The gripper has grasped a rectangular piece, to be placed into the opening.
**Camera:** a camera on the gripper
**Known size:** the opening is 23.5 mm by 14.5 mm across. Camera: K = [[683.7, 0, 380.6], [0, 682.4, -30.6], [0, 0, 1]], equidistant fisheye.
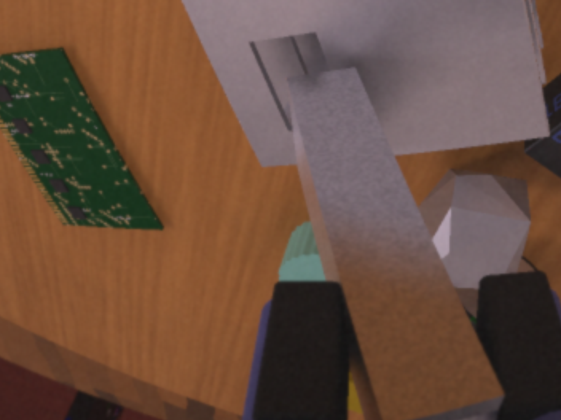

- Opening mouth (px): (301, 84)
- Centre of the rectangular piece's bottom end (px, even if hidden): (324, 117)
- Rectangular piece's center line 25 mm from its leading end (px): (350, 197)
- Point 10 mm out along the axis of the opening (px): (288, 116)
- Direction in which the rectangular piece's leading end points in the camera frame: [-0.24, -0.36, 0.90]
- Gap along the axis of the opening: 4.7 mm
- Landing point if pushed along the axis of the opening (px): (329, 103)
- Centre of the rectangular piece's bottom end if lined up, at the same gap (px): (295, 99)

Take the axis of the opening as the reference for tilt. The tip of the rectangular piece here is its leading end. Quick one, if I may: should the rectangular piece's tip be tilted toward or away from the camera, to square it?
Toward

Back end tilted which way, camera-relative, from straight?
Toward the camera.

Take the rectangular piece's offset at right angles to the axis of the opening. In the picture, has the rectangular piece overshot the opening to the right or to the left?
It has overshot to the right.

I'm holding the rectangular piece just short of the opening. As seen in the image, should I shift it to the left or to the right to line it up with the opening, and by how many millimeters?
To the left, 6.7 mm

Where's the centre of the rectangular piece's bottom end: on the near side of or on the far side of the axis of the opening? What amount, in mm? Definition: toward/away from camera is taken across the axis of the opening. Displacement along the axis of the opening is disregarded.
1.9 mm to the far side

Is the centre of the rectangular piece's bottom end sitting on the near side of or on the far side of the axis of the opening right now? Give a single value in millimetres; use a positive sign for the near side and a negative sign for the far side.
-1.9

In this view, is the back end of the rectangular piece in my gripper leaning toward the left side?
No

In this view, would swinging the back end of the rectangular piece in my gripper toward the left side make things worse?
No

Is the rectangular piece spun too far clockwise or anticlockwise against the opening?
clockwise
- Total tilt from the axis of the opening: 24°
